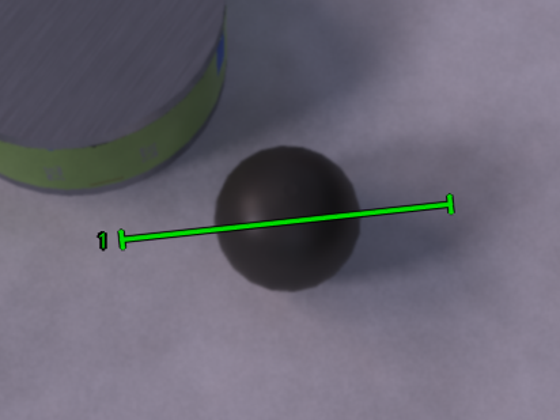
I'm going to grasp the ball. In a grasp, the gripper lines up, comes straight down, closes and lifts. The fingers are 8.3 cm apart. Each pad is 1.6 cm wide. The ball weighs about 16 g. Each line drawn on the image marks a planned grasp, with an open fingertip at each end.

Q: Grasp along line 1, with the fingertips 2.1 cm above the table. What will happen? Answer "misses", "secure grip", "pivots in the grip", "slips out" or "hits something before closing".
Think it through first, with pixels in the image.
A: Open fingertips: (122, 239) and (450, 204)
Way in: clear.
The fingers overlap it by 1.6 cm from their tips.
Width at the pads: 3.5 cm
Once gripped, the pads press on it about 10° from head-on.
Weight: about 16 g
Center of mass: (287, 218), 0.2 cm horizontally from the middle of where it's gripped
The pads can hold that.
Answer: secure grip
